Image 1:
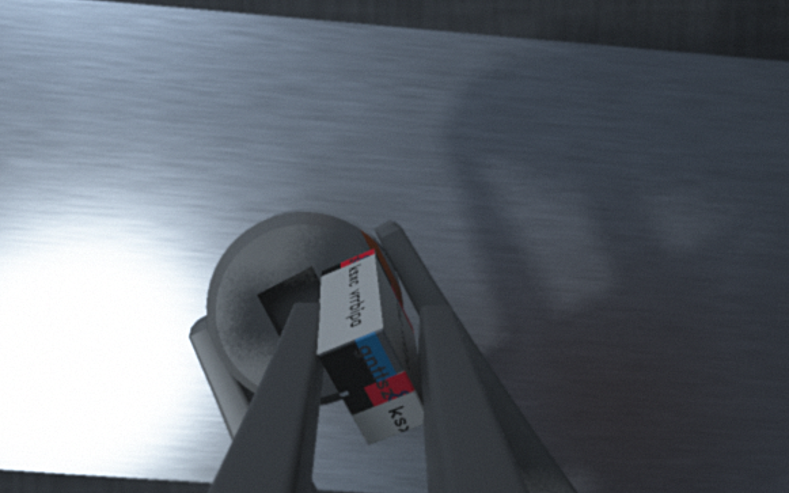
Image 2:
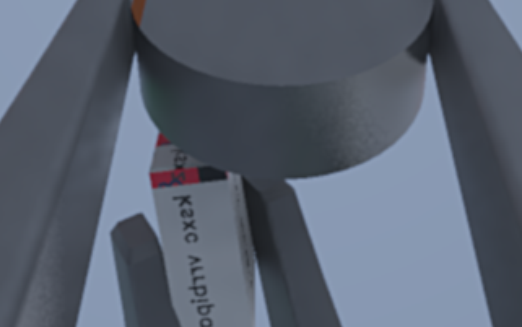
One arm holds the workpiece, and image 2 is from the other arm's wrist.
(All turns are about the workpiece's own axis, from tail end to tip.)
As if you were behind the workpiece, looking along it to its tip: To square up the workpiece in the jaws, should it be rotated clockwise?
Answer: yes

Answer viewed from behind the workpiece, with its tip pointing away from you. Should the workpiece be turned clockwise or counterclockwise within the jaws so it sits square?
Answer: clockwise

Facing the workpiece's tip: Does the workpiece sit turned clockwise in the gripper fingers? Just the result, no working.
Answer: yes
